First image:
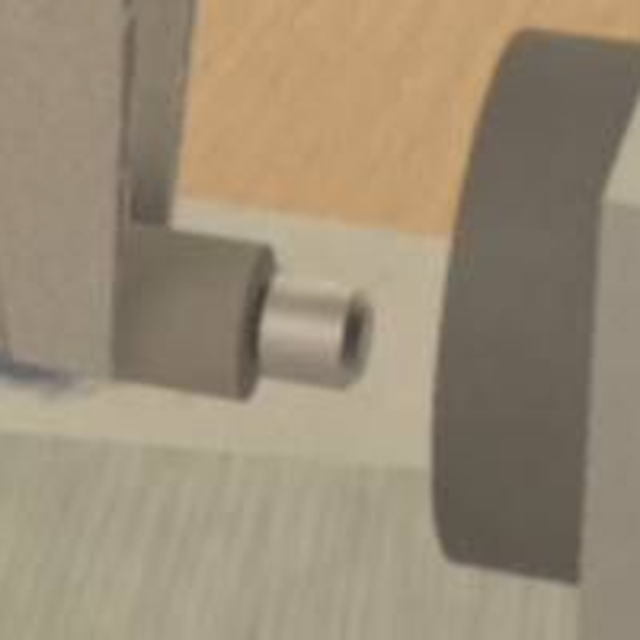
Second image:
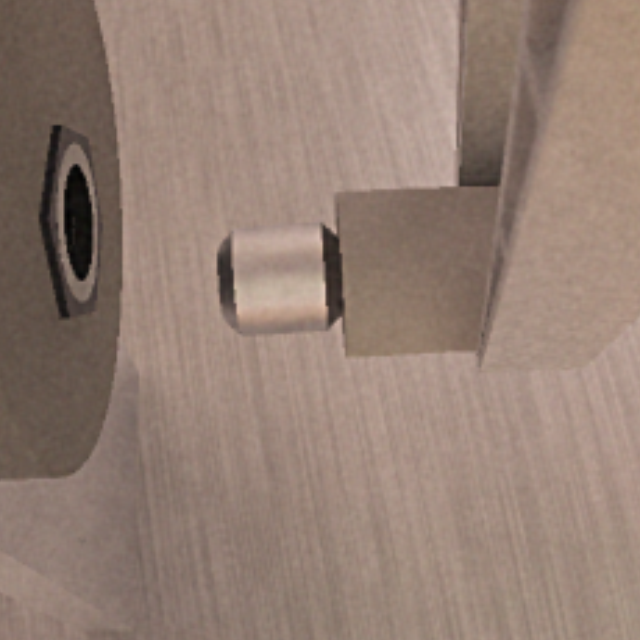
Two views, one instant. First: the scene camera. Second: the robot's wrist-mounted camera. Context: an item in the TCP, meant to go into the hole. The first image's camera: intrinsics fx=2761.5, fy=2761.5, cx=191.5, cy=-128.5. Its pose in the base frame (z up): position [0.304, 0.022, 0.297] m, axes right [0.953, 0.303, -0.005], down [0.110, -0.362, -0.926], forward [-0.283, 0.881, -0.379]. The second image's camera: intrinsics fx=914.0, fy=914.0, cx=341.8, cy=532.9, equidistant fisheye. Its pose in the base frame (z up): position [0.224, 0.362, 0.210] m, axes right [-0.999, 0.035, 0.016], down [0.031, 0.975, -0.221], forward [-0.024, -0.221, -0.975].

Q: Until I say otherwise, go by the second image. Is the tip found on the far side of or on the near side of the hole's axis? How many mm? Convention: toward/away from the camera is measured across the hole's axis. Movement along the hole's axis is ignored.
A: far side, 7 mm
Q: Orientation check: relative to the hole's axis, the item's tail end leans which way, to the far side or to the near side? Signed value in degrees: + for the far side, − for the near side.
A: 0
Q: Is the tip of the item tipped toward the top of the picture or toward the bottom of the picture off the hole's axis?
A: down
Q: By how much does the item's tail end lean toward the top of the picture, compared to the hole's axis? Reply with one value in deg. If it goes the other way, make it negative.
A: 2
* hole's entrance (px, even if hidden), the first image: (484, 305)
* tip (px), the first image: (366, 340)
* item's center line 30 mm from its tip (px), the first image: (134, 302)
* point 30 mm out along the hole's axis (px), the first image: (244, 267)
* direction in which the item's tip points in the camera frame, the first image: [0.96, 0.12, -0.25]
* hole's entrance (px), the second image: (78, 222)
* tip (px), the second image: (222, 283)
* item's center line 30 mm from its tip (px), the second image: (474, 268)
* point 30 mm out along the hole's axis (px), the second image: (346, 208)
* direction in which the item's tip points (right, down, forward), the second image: [-1.00, 0.07, -0.01]
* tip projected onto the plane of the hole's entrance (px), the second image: (96, 291)
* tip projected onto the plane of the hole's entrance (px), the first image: (488, 360)
